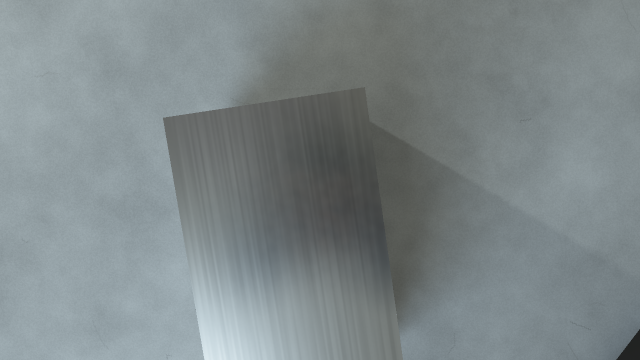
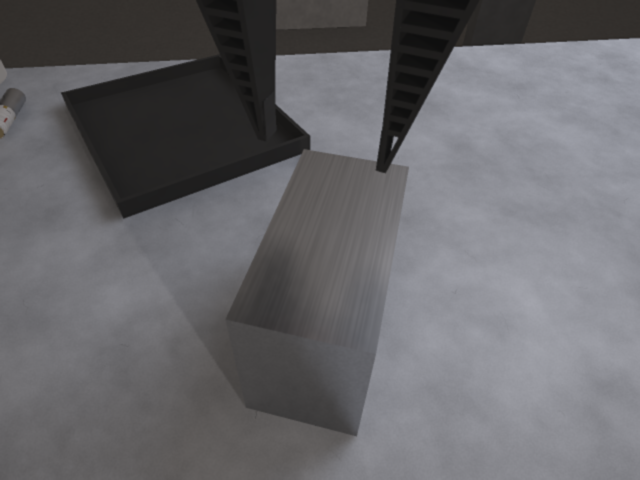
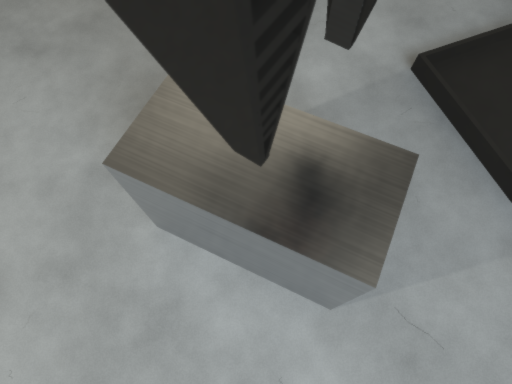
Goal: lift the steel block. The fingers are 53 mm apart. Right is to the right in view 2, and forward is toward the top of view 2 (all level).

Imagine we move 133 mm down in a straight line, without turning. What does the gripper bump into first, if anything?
The steel block
